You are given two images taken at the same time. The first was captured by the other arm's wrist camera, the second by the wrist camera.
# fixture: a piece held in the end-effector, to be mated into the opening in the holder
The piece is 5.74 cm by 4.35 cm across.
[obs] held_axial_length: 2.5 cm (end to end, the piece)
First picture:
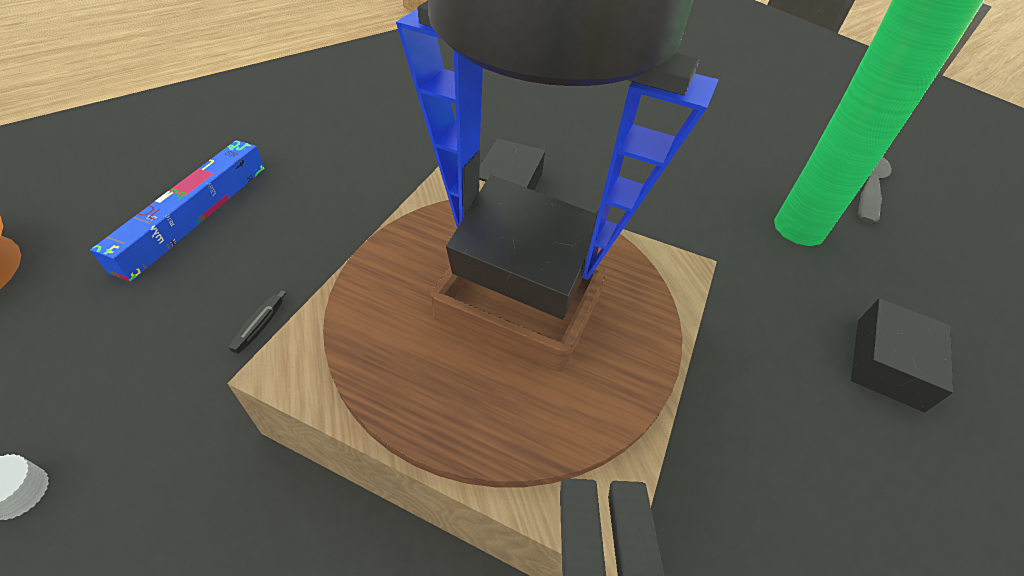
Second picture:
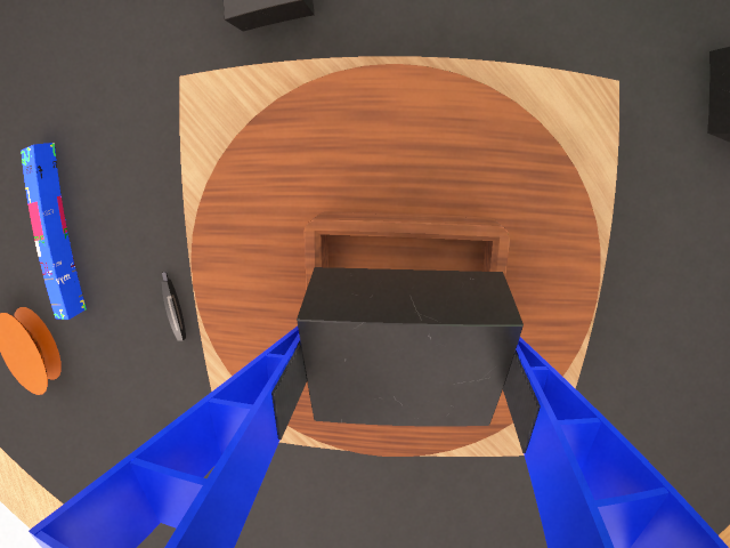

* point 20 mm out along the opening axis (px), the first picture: (524, 253)
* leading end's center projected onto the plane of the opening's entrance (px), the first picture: (522, 283)
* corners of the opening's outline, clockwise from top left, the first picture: (487, 232), (594, 272), (561, 339), (444, 291)
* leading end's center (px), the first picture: (525, 260)
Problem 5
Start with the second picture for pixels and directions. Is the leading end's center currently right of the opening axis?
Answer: yes
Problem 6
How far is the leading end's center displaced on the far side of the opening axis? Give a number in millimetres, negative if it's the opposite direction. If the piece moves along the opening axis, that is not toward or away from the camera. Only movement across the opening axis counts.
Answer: +0.8
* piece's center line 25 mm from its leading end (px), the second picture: (406, 382)
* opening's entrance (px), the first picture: (521, 281)
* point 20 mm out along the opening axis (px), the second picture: (403, 326)
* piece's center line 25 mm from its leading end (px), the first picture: (526, 231)
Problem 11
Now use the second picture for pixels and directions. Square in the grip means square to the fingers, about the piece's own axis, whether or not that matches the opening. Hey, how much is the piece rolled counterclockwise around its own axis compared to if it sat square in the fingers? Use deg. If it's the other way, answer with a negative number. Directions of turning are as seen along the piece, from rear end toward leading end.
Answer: 0
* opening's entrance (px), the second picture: (404, 302)
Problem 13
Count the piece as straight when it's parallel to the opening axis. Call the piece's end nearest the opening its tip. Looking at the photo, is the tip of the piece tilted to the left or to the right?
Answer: To the left.
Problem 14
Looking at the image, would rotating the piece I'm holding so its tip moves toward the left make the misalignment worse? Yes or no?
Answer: Yes
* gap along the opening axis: 17.0 mm
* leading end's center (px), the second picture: (406, 324)
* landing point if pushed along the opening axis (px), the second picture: (406, 304)
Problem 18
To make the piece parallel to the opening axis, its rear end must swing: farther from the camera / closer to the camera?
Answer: closer
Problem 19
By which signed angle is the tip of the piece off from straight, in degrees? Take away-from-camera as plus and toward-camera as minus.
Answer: -15°
